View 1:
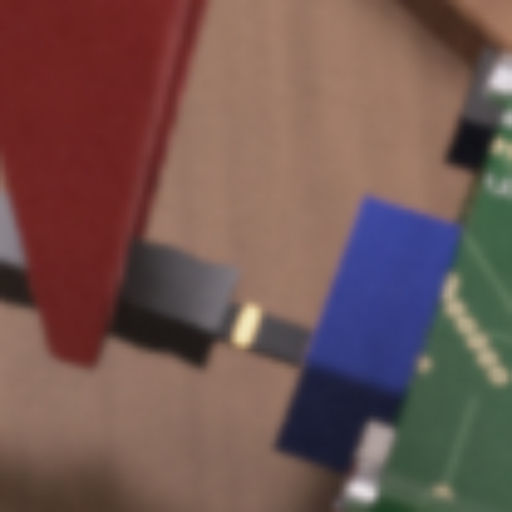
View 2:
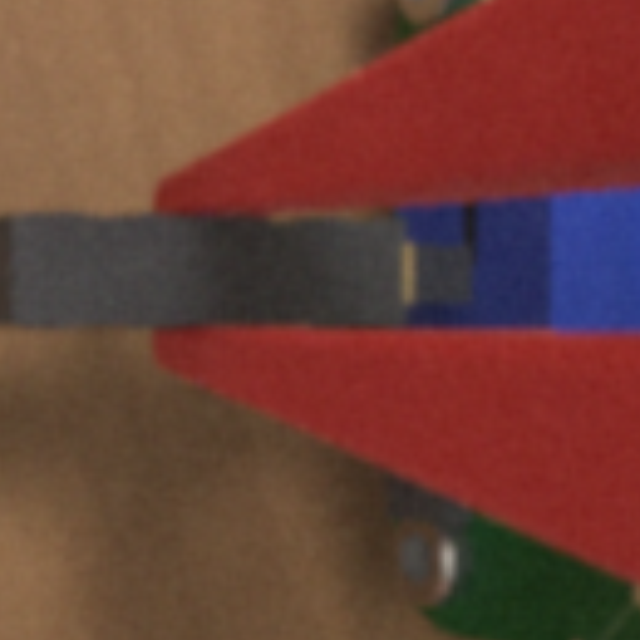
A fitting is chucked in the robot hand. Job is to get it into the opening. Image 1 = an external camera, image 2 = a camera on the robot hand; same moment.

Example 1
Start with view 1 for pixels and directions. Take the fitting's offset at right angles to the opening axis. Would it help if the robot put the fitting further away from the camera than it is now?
Yes
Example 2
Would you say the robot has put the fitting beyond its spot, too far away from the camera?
No
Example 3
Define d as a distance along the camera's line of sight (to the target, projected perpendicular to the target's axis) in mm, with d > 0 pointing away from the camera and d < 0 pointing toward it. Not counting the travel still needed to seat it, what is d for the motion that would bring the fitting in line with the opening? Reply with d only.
1.5
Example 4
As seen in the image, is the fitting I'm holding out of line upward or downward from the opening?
downward
